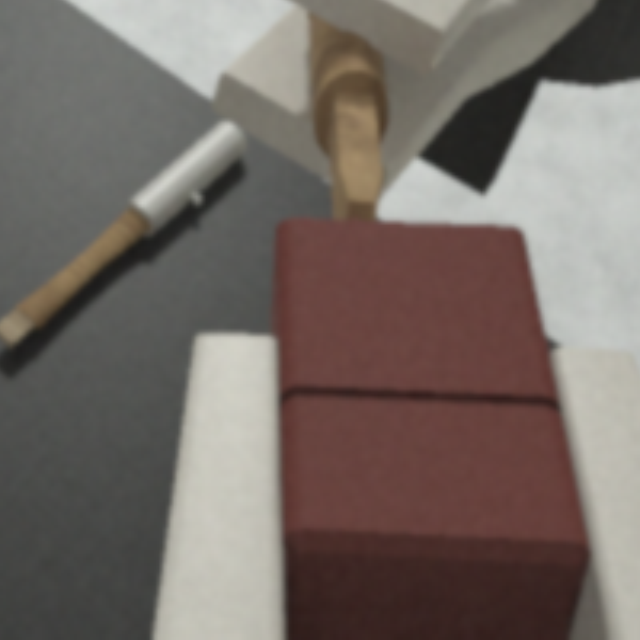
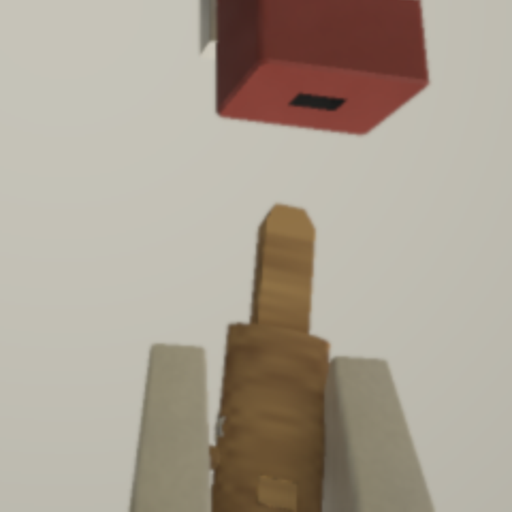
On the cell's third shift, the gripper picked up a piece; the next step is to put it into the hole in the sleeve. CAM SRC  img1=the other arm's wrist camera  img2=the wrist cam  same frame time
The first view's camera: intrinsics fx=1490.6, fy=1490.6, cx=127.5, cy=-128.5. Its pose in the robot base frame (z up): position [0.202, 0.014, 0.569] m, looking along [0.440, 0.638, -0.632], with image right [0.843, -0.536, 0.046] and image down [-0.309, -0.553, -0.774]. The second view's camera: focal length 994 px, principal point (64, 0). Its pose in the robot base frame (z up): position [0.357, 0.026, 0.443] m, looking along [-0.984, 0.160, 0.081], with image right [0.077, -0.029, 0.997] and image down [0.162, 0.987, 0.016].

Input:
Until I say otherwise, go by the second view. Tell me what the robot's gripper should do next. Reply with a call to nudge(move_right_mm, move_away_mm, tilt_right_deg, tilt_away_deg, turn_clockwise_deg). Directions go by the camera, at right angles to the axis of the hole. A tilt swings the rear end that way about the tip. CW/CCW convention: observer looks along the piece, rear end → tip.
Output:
nudge(3.4, 0.1, 5, 3, 3)

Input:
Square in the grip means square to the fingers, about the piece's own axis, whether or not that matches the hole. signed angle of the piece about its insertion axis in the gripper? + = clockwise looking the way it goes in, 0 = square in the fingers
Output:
+9°

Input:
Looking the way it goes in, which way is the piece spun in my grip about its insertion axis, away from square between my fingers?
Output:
Clockwise
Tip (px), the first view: (359, 216)
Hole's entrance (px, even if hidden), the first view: (389, 310)
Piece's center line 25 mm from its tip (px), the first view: (344, 39)
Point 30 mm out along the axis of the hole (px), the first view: (361, 36)
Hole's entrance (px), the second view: (317, 102)
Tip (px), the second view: (287, 208)
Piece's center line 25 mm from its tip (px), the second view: (268, 469)
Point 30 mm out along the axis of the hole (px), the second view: (330, 396)
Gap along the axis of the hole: 1.19 cm
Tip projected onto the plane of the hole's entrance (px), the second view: (284, 102)
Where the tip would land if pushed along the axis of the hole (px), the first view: (370, 339)

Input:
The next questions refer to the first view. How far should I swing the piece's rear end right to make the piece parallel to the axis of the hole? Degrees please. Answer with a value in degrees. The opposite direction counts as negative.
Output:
0

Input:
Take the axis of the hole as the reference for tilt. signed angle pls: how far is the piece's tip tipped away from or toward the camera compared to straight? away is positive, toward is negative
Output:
-6°
